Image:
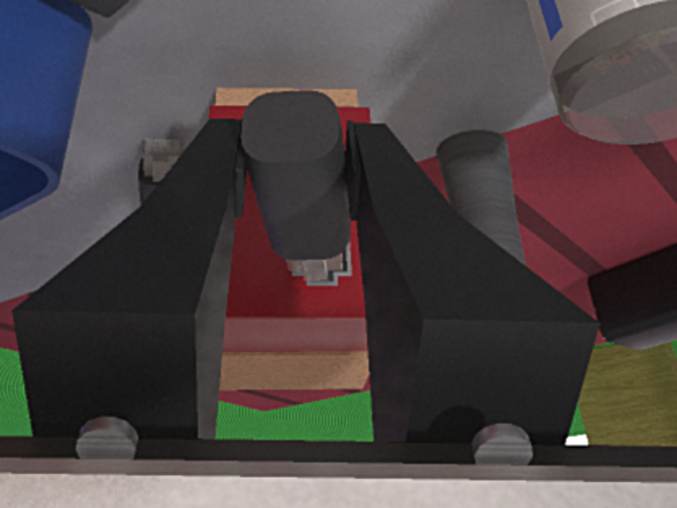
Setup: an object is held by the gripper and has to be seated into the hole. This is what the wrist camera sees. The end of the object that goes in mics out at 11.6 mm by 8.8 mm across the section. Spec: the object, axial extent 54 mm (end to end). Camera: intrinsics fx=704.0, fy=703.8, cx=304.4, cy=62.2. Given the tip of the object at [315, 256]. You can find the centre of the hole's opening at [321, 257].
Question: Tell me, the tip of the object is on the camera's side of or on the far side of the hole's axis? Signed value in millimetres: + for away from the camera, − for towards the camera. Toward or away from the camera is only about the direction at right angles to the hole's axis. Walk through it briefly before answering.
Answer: Tip at [315, 256], hole at [321, 257]
Gap along the axis ≈ 8.2 mm
Pushed straight in, it lands at [313, 270]
Its miss has a component of 13.8 px towards the camera
Scale that way ≈ 4.16 px/mm
Offset = 13.8 / 4.16 = 3.3 mm
=> -3.3
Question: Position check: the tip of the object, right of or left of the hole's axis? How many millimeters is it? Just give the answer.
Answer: left, 1.3 mm
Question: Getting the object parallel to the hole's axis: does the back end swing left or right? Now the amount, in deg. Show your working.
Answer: Tip at [315, 256]
50 mm back along its center line: [292, 137]
If it were straight, that would be at [333, 136]
The difference has a component of 40.6 px left
At about 6.07 px/mm, that's 40.6 / 6.07 = 6.7 mm
Its back end leans asin(6.7 / 50) = 8° that way, so its tip points right
=> right, 8 degrees
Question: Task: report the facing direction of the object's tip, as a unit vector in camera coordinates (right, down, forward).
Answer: [0.09, 0.61, 0.79]
